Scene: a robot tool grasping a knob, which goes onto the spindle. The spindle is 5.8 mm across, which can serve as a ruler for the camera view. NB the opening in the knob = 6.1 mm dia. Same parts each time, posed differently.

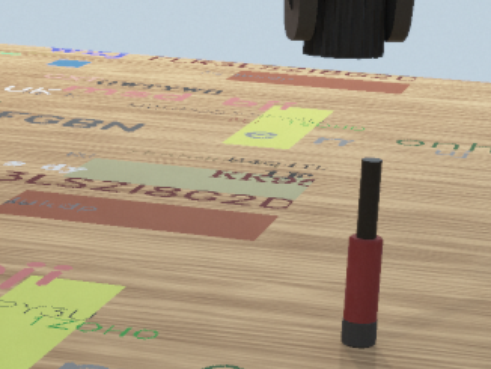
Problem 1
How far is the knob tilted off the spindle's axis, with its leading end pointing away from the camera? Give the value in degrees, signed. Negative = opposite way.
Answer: -2
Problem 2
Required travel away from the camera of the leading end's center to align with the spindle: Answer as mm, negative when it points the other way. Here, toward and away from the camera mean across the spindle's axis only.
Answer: 3
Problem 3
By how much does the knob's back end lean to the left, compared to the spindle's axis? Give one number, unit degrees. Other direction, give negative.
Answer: 1
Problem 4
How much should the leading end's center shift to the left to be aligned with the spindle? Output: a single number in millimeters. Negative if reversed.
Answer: -10
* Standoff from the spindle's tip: 29 mm

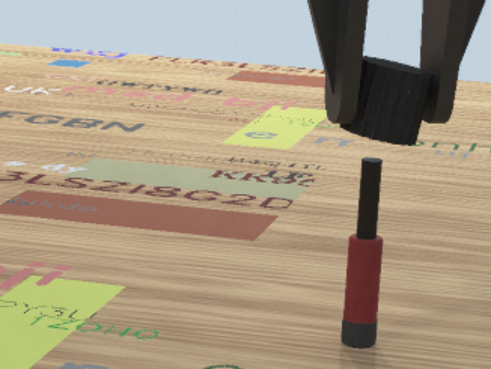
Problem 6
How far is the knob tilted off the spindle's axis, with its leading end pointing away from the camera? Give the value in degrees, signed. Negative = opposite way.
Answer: -2
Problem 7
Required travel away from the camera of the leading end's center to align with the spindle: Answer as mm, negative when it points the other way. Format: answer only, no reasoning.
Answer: -2
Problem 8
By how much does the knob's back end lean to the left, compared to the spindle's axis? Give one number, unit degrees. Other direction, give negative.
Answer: -10
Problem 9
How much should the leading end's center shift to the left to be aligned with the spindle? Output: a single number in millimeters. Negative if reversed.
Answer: 1
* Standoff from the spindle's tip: 7 mm

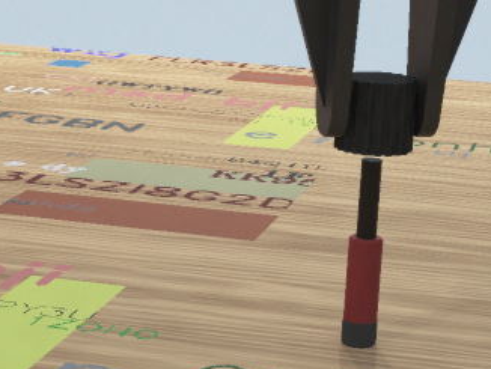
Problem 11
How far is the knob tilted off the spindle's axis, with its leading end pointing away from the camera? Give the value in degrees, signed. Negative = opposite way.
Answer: 0
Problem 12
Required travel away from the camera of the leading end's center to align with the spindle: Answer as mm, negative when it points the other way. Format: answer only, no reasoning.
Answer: 0
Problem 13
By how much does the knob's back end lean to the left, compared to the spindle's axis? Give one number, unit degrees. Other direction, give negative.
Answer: 0
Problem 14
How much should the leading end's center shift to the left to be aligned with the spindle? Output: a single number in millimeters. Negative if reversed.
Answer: 0
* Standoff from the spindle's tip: 3 mm

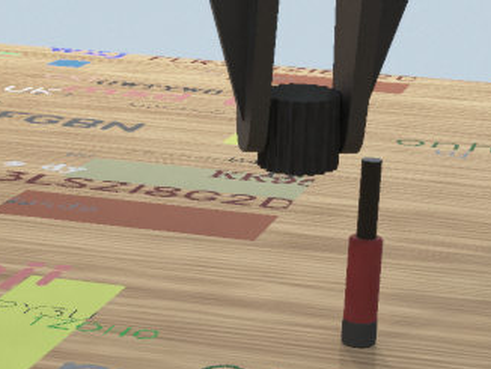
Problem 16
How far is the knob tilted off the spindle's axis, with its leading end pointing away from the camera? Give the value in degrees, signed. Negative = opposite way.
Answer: 4
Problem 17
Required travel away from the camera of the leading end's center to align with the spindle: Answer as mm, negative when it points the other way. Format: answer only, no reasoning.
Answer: 17
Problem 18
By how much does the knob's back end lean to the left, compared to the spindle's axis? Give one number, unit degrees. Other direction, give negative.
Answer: 1
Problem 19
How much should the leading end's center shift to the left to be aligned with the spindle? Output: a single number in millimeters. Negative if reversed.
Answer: -20
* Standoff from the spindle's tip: 1 mm
